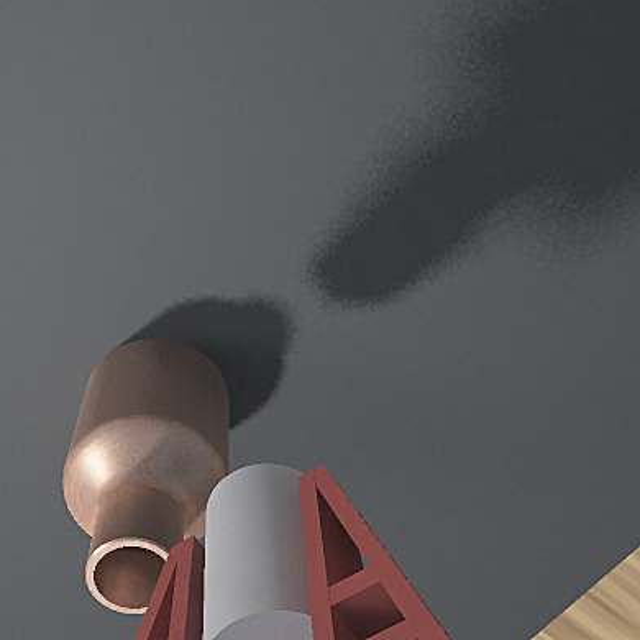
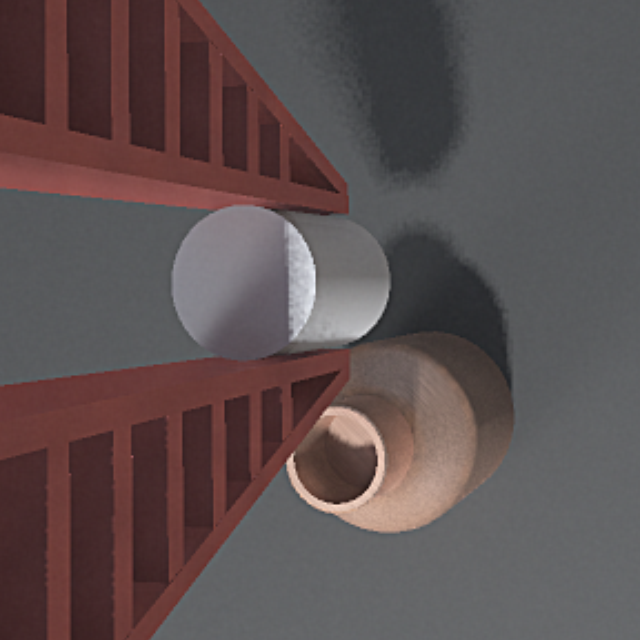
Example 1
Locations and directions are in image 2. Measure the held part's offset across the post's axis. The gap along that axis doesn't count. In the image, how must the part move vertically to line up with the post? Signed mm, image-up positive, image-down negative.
-26.5 mm

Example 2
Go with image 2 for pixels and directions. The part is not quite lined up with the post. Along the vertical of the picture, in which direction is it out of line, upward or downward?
Upward
